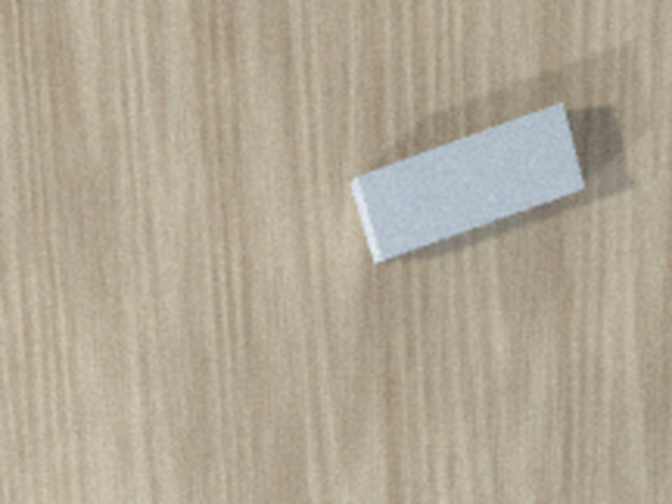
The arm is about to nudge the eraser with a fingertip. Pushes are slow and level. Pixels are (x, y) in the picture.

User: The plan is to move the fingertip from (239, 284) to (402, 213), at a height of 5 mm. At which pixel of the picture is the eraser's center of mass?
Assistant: (465, 186)

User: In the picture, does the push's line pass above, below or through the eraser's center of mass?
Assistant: Through it

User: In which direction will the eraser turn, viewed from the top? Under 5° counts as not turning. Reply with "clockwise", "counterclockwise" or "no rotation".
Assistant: no rotation
